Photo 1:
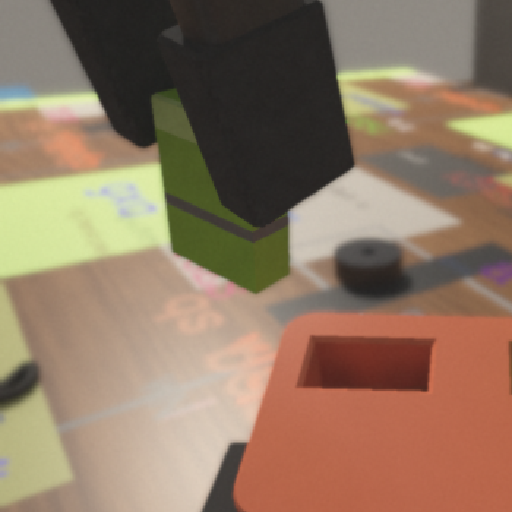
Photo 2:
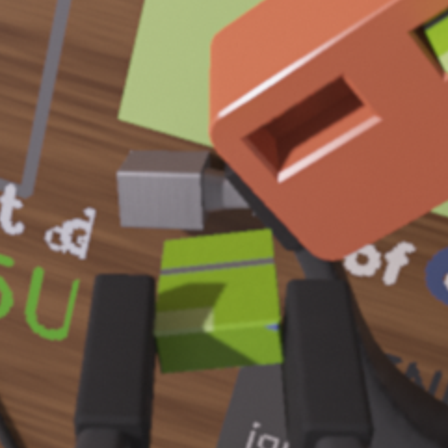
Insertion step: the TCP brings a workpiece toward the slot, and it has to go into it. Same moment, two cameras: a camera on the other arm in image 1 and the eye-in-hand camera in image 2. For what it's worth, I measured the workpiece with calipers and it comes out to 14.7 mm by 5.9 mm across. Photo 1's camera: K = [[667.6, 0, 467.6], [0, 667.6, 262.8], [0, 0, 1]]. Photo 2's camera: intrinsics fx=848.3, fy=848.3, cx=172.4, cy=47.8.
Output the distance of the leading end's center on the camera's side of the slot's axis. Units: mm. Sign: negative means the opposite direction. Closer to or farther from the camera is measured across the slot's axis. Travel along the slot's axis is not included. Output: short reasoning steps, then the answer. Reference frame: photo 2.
Photo 2: leading end at [220, 252], slot at [310, 129]
Photo 1: leading end at [230, 266], slot at [369, 362]
Let g be the gap along the axis, d the offset away from photo 2's camera, and s the offset to the right in photo 2
s ≈ -14.4 mm
In photo 2 it looks 14.8 mm out along the axis: 0.55 g + 0.83 d + 0.08 s = 14.8
In photo 1 it looks 14.5 mm out along the axis: 0.67 g - 0.53 d - 0.52 s = 14.5
Solving: g = 16.8 mm, d = 8.1 mm
=> -8.1

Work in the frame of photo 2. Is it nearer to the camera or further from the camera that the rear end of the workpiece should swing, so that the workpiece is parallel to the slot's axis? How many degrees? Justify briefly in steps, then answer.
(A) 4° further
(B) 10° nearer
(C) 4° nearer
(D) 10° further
Leading end at [220, 252]
20 mm back along its center line: [219, 342]
If it were straight, that would be at [221, 366]
The difference has a component of 22.0 px nearer to the camera
At about 6.22 px/mm, that's 22.0 / 6.22 = 3.5 mm
Its rear end leans asin(3.5 / 20) = 10° that way, so its leading end points further from the camera
=> D

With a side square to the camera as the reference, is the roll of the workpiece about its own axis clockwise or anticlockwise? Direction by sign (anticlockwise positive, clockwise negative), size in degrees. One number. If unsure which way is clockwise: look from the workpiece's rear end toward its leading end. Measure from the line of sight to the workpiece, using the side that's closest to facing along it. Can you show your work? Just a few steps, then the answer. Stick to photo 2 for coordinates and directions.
Across its leading end, its midline runs from [168, 258] to [273, 246]
Square to the camera, that would run from [167, 251] to [273, 254]
So it's rolled about 9° anticlockwise
=> +9

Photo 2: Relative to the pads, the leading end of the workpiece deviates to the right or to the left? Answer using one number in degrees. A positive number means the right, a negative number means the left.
+1

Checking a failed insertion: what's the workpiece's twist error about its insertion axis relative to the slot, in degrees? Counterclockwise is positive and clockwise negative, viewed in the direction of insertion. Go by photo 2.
-30°

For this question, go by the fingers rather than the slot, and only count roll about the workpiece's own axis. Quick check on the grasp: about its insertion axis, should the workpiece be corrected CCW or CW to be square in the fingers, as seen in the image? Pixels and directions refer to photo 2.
CW

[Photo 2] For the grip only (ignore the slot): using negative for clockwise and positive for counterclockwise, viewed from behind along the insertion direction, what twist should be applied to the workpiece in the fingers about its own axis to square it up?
-10°
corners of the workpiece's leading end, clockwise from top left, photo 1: [171, 255], [208, 237], [290, 277], [256, 297]
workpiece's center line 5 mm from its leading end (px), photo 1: [228, 232]
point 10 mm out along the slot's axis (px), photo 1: [363, 312]
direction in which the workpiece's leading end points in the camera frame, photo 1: [-0.12, 0.84, 0.52]
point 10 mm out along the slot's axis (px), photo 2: [317, 167]
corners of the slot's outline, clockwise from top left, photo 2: [246, 139], [342, 78], [375, 118], [279, 176]
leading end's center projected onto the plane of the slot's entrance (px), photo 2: [220, 180]
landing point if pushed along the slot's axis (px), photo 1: [255, 355]
